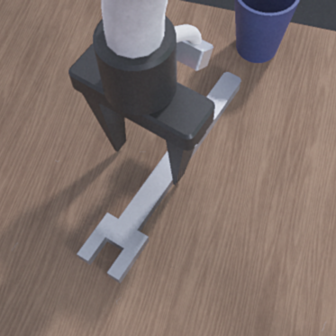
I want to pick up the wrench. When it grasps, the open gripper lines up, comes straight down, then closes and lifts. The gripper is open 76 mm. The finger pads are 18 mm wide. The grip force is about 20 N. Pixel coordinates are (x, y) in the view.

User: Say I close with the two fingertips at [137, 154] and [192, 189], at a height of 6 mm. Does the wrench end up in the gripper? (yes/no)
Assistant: yes
